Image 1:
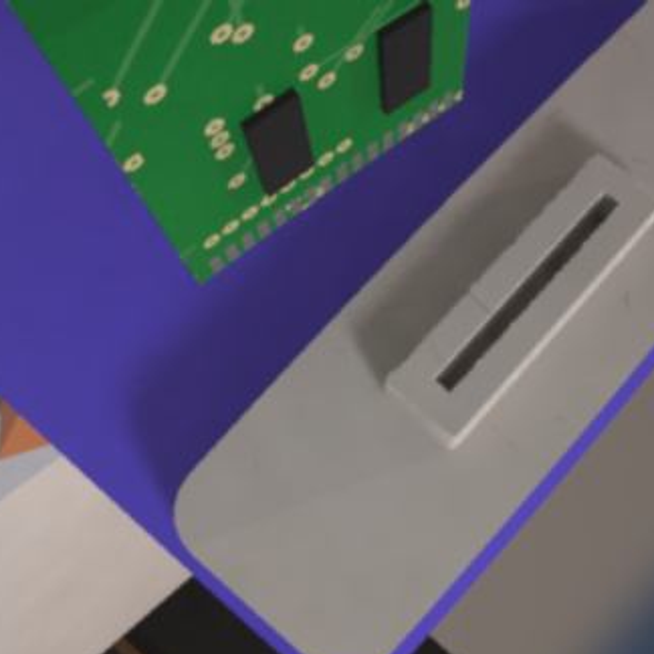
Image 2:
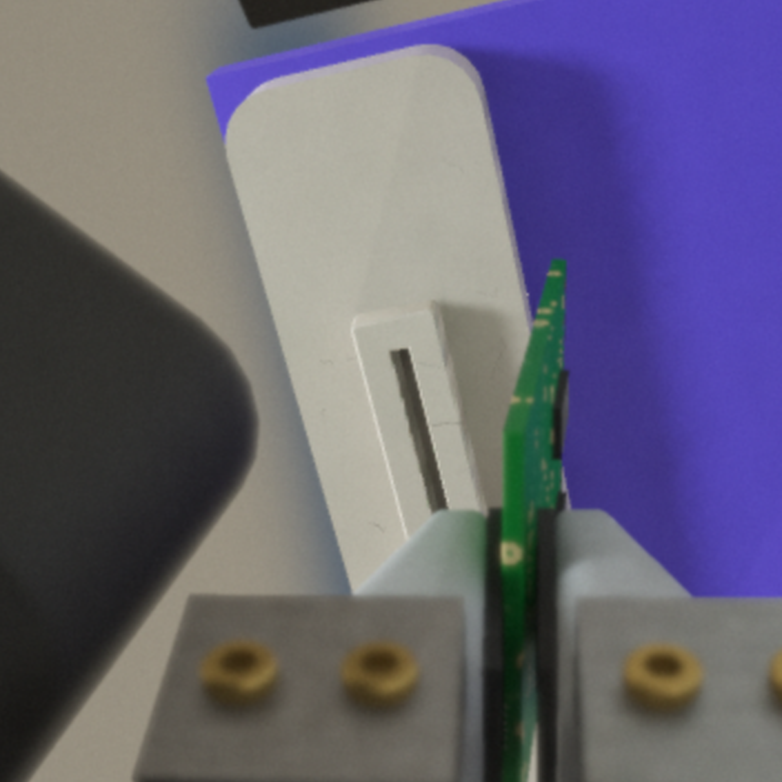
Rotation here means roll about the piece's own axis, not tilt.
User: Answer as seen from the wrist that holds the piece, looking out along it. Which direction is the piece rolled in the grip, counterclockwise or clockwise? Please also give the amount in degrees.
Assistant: 0°
